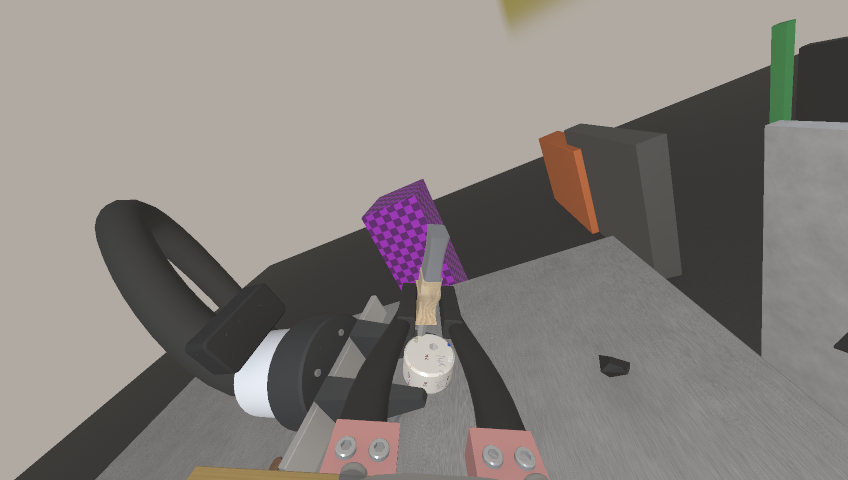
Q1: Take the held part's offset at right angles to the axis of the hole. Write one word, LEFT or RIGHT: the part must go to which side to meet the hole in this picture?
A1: RIGHT
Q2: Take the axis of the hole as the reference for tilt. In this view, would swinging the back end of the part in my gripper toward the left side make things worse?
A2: No
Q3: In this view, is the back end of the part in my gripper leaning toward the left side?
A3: No
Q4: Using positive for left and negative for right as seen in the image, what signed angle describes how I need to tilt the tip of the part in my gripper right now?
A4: -2°
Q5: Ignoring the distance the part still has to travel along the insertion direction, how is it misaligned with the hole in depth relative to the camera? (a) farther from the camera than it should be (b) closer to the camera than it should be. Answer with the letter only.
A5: b
